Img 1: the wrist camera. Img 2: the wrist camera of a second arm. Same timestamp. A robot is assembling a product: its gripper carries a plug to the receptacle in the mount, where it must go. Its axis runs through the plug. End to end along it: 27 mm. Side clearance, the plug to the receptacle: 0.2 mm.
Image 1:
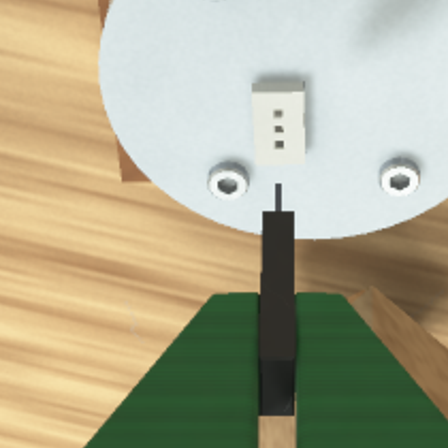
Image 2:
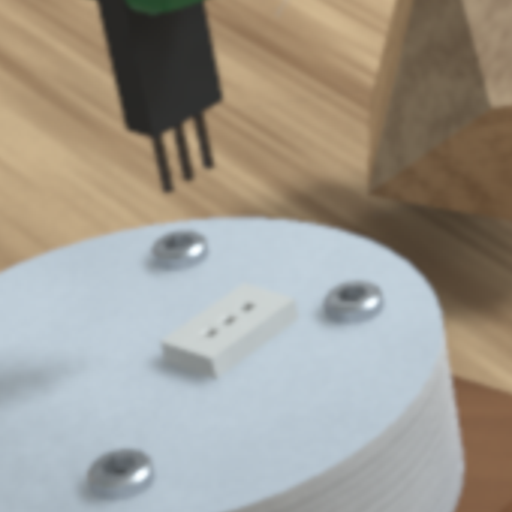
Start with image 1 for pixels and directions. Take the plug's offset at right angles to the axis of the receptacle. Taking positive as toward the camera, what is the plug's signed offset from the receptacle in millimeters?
+0.9 mm

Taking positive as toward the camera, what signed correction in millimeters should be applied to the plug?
-0.9 mm
